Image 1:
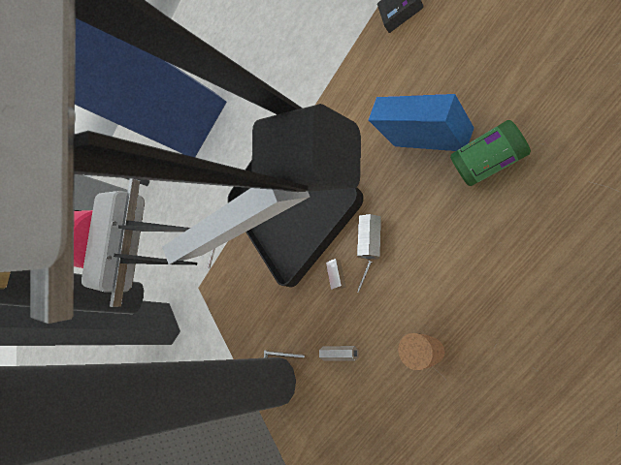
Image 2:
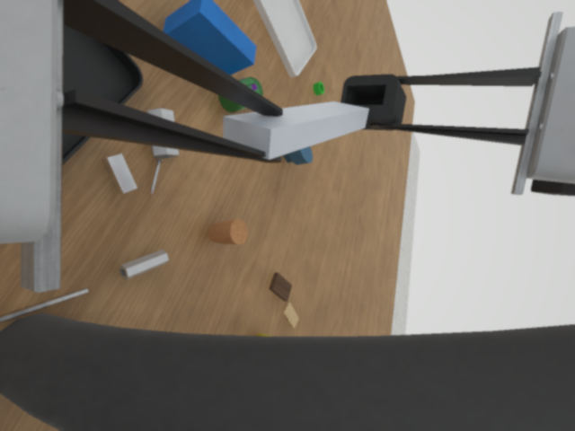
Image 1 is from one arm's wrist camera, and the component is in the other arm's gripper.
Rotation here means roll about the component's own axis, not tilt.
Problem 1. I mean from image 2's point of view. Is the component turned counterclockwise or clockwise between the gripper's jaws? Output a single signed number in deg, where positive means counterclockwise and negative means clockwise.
-19.3

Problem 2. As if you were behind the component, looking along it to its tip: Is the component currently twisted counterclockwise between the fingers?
no
